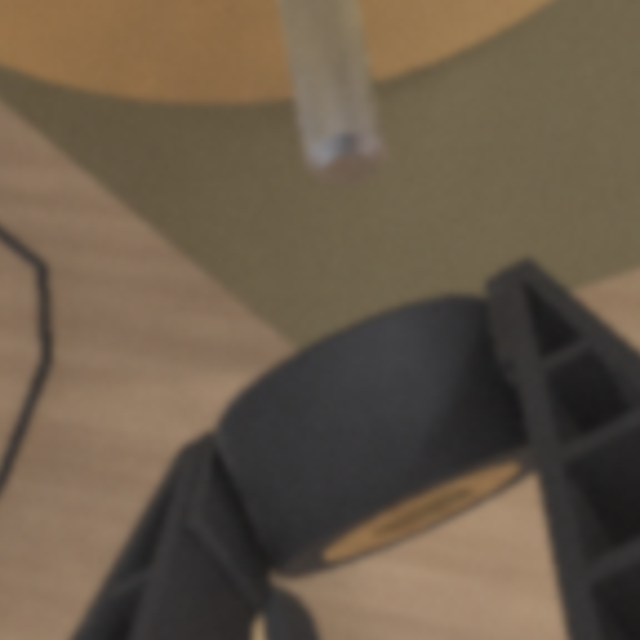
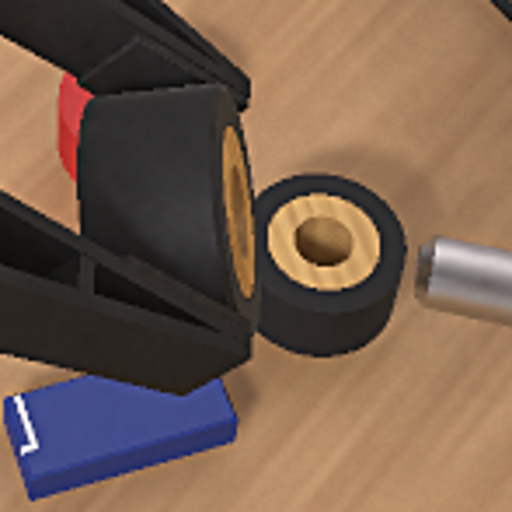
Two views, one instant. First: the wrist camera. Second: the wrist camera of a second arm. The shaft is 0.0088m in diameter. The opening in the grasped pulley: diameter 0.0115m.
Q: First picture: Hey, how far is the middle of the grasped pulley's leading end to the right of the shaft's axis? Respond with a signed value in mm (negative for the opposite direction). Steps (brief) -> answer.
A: Leading end at x=353, y=366, shaft at x=348, y=169
Gap along the axis ≈ 21.9 mm
Pushed straight on, it lands at x=322, y=187
Its miss has a component of 28.3 px to the left
Scale that way ≈ 9.3 px/mm
Offset = 28.3 / 9.3 = 3.0 mm
So: -3.0

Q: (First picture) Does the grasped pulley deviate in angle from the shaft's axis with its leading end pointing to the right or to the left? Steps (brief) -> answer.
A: Leading end at x=353, y=366
10 mm back along its center line: x=394, y=454
If it were straight, that would be at x=369, y=456
The difference has a component of 25.3 px to the right
At about 10.0 px/mm, that's 25.3 / 10.0 = 2.5 mm
Its back end leans asin(2.5 / 10) = 14° that way, so its leading end points to the left
So: left

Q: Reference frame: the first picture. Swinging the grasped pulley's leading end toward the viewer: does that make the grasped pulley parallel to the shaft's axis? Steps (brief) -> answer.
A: If it were straight, the grasped pulley would be seen about 64° from end-on
It's seen about 76° from end-on
Its back end leans 76 - 64 = 12° away from the viewer, so its leading end points toward the viewer
So: no

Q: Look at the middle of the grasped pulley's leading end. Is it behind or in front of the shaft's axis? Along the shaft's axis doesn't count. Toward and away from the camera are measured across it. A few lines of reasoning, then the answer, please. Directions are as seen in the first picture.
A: The first picture: leading end at x=353, y=366, shaft at x=348, y=169
The second picture: leading end at x=239, y=211, shaft at x=416, y=268
Let g be the gap along the axis, d the offset away from the first picture's camera, and s the offset to the right in the first picture
s ≈ -3.0 mm
In the first picture it looks 19.6 mm out along the axis: 0.83 g + 0.56 d + 0.01 s = 19.6
In the second picture it looks 22.1 mm out along the axis: 1.0 g + 0.06 d - 0.02 s = 22.1
Solving: g = 21.9 mm, d = 2.6 mm
So: behind
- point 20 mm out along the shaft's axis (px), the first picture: x=378, y=333
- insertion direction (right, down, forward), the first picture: [-0.16, -0.90, 0.39]
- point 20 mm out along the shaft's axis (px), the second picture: x=250, y=232
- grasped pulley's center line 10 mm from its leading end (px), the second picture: x=159, y=219
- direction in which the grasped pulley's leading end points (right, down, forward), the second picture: [0.96, -0.13, -0.23]
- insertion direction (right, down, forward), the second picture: [0.97, 0.19, -0.16]
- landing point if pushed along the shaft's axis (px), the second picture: x=418, y=249
